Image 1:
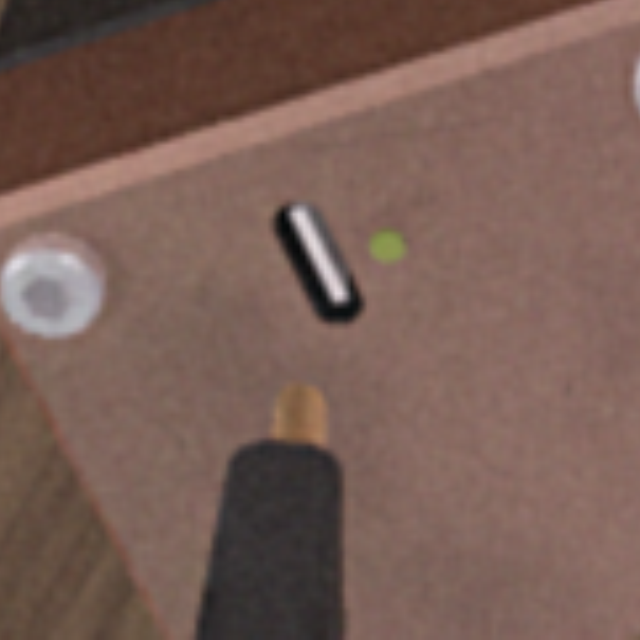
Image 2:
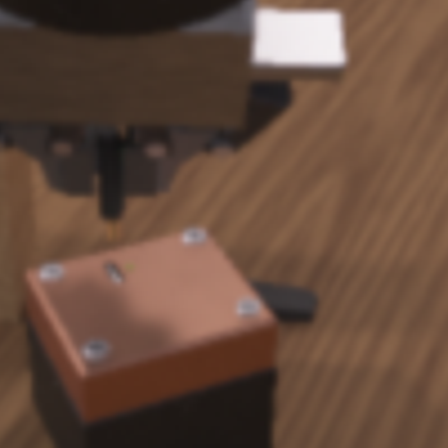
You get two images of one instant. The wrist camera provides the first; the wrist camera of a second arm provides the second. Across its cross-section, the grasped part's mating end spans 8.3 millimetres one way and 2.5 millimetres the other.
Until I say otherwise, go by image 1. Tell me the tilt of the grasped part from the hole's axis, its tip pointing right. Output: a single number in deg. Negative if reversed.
1.4
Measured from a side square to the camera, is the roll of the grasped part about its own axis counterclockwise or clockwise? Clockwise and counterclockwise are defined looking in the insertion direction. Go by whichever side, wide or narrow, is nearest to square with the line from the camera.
Counterclockwise
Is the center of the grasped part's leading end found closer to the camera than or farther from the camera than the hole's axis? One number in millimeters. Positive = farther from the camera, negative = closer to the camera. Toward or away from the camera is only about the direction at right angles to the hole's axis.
0.9
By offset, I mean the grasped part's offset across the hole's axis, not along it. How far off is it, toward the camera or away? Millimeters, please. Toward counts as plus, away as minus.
-0.9 mm
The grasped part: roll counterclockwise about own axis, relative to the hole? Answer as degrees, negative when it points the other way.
-22.0
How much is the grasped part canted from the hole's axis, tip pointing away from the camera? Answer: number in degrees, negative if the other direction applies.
2.4
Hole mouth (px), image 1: (318, 264)
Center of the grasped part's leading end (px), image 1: (302, 446)
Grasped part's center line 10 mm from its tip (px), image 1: (280, 592)
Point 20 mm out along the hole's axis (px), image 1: (286, 532)
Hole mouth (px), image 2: (114, 272)
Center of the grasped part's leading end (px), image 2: (113, 232)
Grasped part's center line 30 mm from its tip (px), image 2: (108, 125)
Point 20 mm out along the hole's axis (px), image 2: (112, 207)
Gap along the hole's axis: 13.2 mm
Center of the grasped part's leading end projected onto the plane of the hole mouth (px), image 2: (114, 274)
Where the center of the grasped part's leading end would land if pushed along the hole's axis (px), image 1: (321, 278)
